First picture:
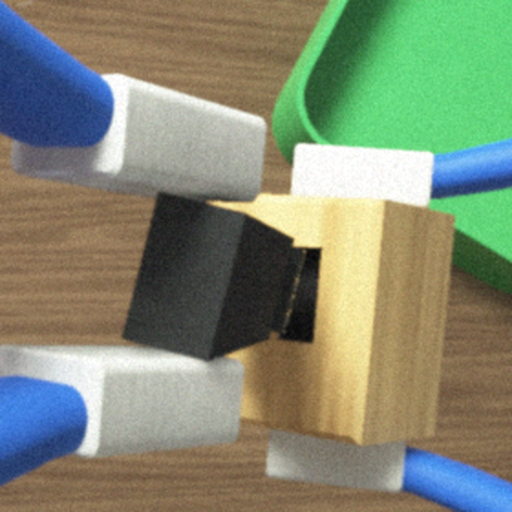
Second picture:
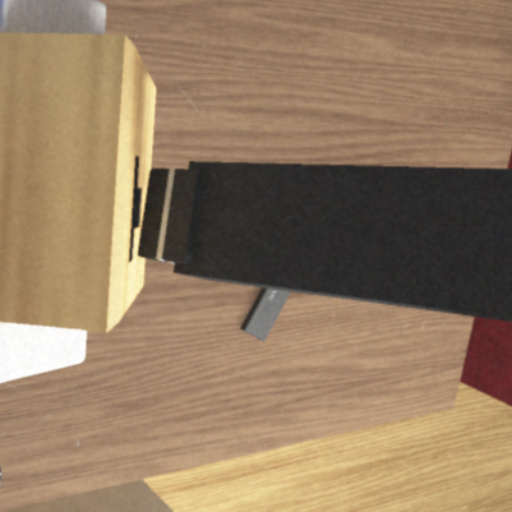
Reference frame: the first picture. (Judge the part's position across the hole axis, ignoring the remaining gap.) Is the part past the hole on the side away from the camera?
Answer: Yes

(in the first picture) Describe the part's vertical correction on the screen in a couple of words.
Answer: Move it down

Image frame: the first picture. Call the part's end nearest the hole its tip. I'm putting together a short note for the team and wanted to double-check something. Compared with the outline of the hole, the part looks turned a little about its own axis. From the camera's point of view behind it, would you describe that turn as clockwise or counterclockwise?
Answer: Clockwise

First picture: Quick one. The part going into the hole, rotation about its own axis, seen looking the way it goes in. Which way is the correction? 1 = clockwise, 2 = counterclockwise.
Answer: 2

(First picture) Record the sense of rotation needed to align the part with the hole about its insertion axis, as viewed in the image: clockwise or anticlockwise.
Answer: anticlockwise

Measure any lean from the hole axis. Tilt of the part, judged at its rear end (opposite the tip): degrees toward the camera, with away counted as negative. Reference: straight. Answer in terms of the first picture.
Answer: 28.4°
